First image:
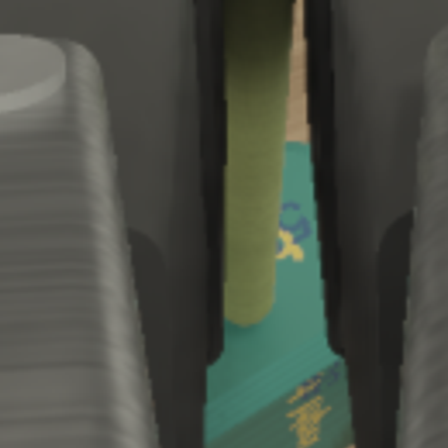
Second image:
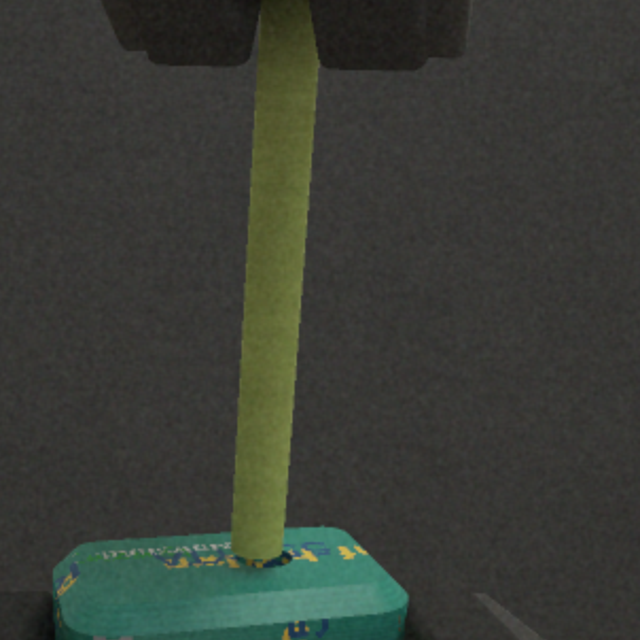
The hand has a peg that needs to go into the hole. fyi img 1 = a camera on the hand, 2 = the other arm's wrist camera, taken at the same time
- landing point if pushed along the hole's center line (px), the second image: (255, 570)
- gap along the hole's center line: 1.8 mm
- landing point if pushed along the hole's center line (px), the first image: (246, 306)
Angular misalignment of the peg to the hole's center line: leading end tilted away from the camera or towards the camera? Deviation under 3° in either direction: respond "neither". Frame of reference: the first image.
neither
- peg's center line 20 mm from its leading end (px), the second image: (272, 297)
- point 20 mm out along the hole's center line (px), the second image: (270, 314)
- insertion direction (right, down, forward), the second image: [-0.04, 0.94, 0.35]
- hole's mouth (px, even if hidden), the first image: (244, 267)
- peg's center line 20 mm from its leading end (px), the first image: (250, 178)
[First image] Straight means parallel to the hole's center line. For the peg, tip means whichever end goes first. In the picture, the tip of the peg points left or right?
left
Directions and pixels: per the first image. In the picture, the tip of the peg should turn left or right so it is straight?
right
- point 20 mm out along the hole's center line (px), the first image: (236, 144)
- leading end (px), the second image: (256, 549)
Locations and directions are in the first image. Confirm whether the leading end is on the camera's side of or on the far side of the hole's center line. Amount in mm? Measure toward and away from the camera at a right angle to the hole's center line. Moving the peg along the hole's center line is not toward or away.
3.0 mm to the camera's side
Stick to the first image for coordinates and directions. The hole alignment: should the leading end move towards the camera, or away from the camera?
away
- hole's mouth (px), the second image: (264, 557)
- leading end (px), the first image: (245, 297)
